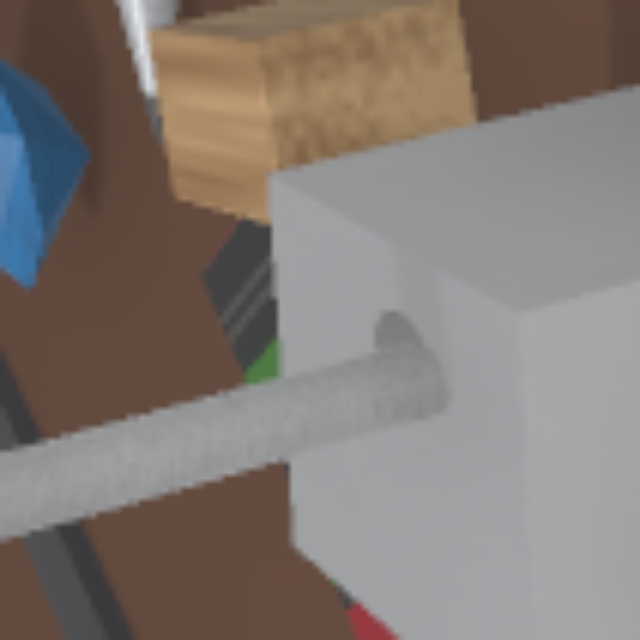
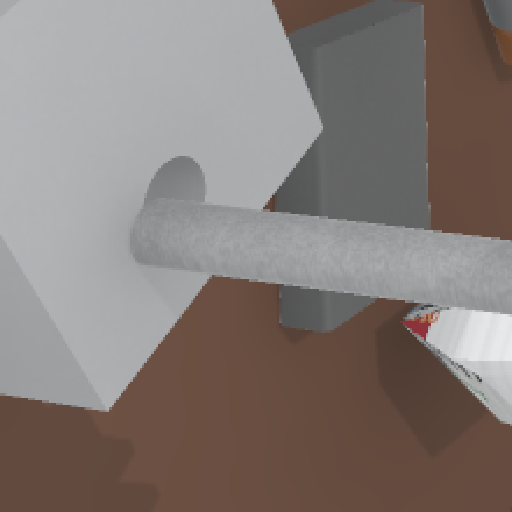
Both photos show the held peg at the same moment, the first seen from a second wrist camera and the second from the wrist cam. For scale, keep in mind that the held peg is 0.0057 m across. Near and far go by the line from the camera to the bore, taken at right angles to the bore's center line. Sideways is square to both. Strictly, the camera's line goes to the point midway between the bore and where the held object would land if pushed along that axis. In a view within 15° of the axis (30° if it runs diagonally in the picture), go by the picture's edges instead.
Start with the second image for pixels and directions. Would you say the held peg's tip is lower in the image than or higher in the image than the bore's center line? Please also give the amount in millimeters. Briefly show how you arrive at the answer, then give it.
Tip at (154, 231), bore at (175, 200)
Gap along the axis ≈ 0.4 mm
Pushed straight in, it lands at (150, 231)
Its miss has a component of 33.5 px down in the image
Scale that way ≈ 12.08 px/mm
Offset = 33.5 / 12.08 = 2.8 mm
=> lower, 2.8 mm
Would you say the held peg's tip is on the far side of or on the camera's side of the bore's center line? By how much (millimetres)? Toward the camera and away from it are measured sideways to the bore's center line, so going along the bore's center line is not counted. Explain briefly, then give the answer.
The second image: tip at (154, 231), bore at (175, 200)
The first image: tip at (426, 378), bore at (403, 360)
Let g be the gap along the axis, d the offset away from the second image's camera, and s the offset downward in the second image
s ≈ 2.8 mm
In the second image it looks -1.0 mm out along the axis: 0.79 g + 0.61 d - 0.01 s = -1.0
In the first image it looks 1.7 mm across the axis (down is positive): -0.99 d - 0.16 s = 1.7
Solving: g = 0.4 mm, d = -2.2 mm
=> camera's side, 2.2 mm
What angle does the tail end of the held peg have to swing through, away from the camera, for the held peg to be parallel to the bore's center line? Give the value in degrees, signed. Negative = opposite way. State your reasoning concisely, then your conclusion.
If it were straight, the held peg would be seen about 52° from end-on
It's seen about 52° from end-on
Its tail end leans 52 - 52 = 0°
=> 0
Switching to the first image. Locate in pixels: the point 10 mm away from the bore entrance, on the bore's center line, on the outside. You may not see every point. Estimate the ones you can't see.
(291, 391)
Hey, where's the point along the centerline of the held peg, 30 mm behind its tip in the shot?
(71, 477)
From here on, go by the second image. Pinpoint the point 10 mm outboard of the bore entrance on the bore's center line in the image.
(275, 213)
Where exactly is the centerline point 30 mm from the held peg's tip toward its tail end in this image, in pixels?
(471, 272)
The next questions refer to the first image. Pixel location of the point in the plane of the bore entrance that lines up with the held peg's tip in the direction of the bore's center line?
(430, 377)
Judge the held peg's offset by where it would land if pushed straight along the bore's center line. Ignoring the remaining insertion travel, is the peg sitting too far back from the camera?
No.
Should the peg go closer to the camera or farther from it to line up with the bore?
Farther
